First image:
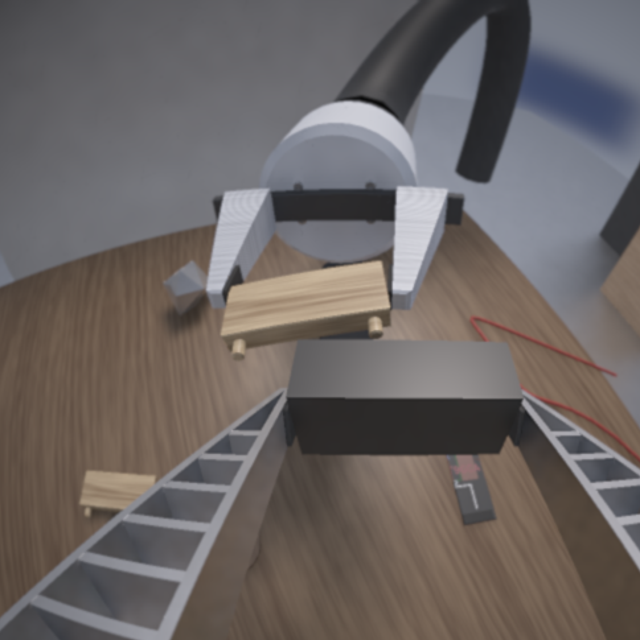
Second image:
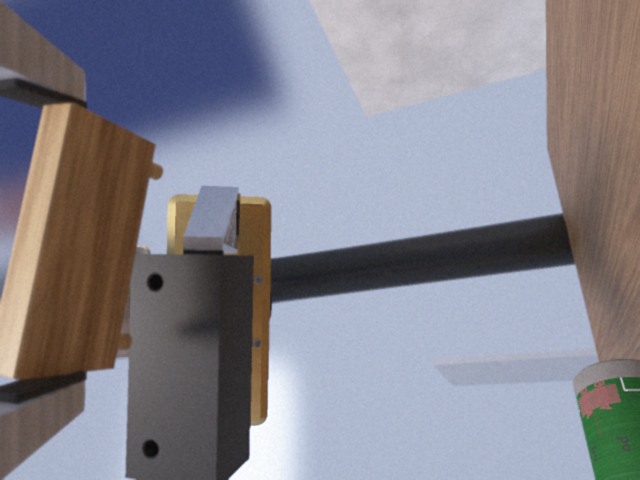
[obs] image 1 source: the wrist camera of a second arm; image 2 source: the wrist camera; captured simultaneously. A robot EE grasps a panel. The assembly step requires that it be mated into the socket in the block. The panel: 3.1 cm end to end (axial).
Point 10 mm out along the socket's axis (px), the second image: x=127, y=374

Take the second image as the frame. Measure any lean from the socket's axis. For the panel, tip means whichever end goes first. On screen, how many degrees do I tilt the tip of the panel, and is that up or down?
8°, up

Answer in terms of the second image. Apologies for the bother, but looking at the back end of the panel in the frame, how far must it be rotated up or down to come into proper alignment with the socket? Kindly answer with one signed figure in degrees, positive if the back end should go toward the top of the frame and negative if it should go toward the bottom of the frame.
-8°
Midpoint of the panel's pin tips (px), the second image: x=143, y=255
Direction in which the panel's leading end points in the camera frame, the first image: [0.13, 0.83, -0.55]

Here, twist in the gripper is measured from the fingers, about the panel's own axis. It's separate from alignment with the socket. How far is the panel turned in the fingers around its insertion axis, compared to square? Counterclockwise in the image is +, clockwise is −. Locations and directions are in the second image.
-5°

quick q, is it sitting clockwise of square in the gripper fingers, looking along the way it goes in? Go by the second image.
yes

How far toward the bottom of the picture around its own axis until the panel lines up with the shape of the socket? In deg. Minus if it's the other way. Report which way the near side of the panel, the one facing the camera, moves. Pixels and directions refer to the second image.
-5

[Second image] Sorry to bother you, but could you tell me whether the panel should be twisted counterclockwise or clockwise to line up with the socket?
Counterclockwise
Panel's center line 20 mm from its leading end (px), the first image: x=305, y=301
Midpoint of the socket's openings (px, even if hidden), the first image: x=401, y=359

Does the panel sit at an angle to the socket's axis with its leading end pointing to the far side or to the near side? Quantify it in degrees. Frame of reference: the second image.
5 deg to the near side

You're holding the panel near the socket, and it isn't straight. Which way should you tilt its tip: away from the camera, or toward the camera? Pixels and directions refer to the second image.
away
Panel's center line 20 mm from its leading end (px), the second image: x=76, y=243
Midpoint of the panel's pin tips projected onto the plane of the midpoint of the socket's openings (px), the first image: x=302, y=358
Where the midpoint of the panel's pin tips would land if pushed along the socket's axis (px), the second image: x=155, y=255
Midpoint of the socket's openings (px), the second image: x=152, y=365
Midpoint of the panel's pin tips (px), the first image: x=305, y=346
